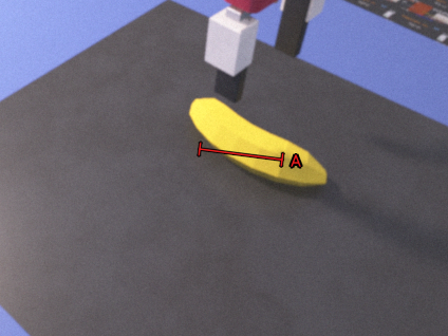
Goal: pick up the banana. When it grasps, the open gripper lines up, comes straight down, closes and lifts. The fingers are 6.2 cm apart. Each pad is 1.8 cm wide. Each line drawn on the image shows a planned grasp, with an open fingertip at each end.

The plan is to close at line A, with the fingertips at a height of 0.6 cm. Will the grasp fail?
Yes
